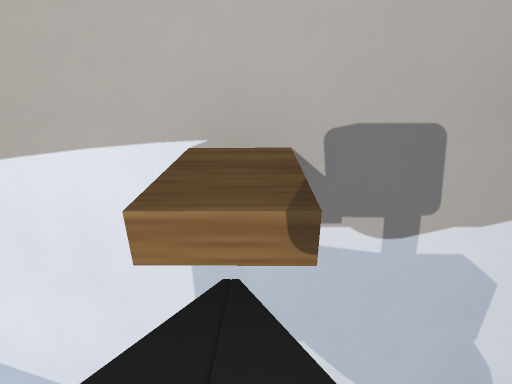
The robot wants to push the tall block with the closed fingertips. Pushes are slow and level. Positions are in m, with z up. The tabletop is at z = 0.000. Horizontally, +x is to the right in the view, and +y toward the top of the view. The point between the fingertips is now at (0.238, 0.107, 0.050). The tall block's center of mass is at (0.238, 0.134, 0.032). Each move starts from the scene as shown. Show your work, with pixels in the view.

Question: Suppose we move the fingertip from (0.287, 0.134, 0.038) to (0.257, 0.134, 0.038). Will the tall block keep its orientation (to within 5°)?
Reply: Center of mass: (234, 190)
Path: (389, 196) to (292, 196)
The line of the push goes through the center of mass.
That leaves almost no lever to turn it.
Answer: Yes.

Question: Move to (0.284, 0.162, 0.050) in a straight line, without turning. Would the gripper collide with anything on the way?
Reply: Path of the gripper's tip: (231, 290) to (418, 106)
Height above the table: 0.050 m to 0.050 m
After 0.015 m, a finger hits the tall block at (298, 265).
Answer: Yes
